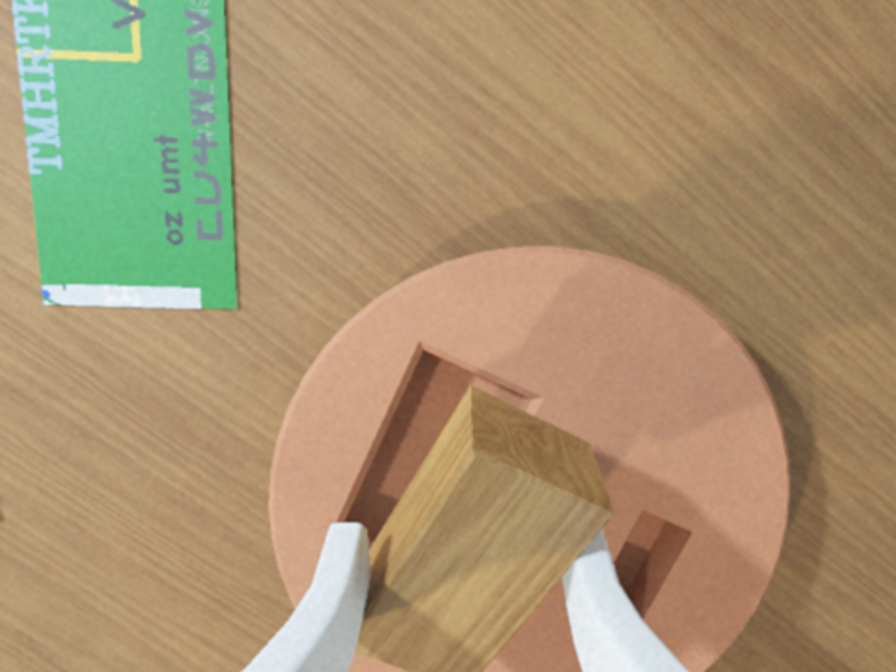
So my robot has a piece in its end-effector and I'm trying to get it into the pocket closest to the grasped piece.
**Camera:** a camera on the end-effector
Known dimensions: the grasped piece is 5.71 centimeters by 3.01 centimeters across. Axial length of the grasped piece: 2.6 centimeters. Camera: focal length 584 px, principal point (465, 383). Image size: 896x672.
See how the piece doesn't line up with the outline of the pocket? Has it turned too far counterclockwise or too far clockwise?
clockwise
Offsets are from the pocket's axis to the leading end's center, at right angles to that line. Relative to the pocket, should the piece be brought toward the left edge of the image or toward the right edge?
It should be brought toward the left edge.
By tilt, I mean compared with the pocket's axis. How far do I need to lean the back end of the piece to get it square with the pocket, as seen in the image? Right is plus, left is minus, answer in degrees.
2°
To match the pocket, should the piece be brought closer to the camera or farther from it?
Closer
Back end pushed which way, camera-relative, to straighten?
Toward the camera.
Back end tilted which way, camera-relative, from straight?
Away from the camera.
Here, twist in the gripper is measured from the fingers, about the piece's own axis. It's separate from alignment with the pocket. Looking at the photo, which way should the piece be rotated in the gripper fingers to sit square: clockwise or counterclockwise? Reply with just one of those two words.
counterclockwise
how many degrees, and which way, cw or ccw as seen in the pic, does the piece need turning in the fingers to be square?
29° ccw
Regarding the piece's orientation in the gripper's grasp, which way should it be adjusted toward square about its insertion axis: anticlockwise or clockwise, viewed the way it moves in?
Anticlockwise
